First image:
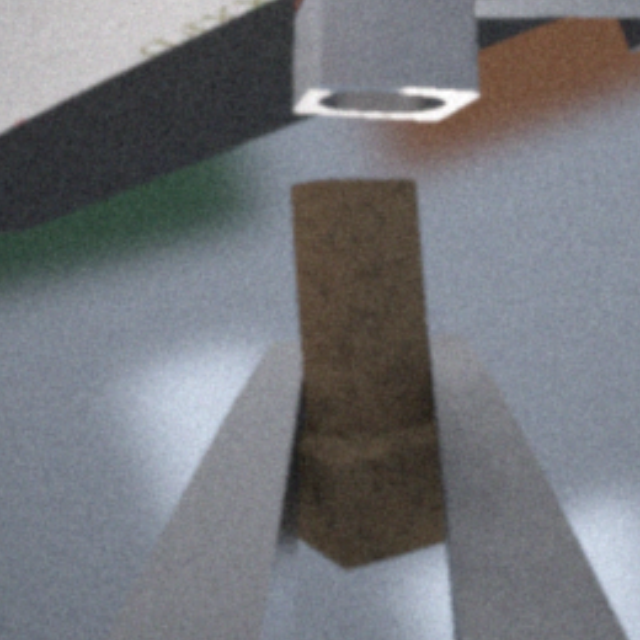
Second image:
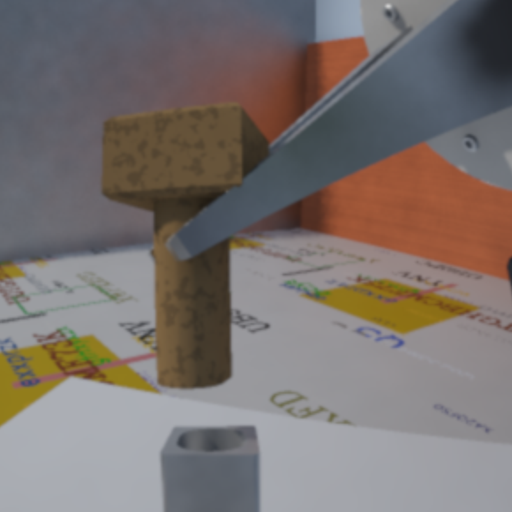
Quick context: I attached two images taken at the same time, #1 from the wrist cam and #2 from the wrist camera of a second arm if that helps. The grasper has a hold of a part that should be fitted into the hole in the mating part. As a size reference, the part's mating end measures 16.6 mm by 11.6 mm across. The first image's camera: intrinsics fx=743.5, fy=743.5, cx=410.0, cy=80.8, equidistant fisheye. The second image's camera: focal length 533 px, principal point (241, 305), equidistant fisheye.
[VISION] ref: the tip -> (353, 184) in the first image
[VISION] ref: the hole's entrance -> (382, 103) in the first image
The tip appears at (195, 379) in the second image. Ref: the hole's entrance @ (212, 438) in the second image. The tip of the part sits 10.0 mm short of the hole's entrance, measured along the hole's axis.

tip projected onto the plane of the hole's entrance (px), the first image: (353, 107)
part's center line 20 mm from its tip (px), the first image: (365, 341)
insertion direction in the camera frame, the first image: [-0.02, -0.97, 0.26]
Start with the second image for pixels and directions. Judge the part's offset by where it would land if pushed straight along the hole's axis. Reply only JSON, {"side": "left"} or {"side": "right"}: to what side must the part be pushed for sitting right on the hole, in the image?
{"side": "right"}
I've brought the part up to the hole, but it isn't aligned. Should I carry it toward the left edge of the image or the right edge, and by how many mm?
The right edge, 2.7 mm
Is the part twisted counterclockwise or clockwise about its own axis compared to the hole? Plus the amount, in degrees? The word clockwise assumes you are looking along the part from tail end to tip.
14.1 degrees clockwise
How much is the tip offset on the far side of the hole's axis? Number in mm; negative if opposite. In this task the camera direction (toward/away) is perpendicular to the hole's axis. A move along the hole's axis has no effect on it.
3.3
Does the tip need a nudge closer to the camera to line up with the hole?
yes
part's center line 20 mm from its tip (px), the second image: (193, 265)
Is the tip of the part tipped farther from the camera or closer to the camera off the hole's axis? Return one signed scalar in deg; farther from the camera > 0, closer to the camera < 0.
3.3
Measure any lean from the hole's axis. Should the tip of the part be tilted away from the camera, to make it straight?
No
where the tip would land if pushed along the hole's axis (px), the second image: (197, 434)
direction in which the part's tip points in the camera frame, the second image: [0.01, 1.00, 0.05]
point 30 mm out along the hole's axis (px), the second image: (209, 264)
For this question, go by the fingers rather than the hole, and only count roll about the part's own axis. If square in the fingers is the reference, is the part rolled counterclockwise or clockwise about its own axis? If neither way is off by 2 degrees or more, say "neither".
clockwise
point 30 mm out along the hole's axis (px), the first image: (386, 342)
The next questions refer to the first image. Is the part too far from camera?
Yes
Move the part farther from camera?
No
